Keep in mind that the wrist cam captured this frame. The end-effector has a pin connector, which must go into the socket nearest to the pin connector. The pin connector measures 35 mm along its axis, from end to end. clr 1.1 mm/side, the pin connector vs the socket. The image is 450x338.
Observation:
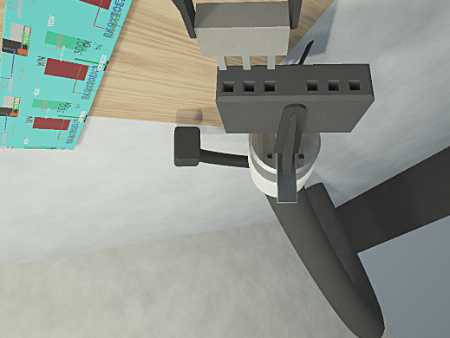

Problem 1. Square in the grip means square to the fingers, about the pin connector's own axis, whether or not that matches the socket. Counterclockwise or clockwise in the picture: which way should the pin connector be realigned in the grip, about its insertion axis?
counterclockwise
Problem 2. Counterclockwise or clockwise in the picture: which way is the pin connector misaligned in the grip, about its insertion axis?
clockwise
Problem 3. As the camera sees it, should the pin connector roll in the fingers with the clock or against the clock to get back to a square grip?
against the clock
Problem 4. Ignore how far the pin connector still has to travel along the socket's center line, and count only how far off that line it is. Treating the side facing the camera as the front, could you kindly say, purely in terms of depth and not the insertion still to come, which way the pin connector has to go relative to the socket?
Toward the back
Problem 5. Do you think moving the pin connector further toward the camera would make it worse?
Yes
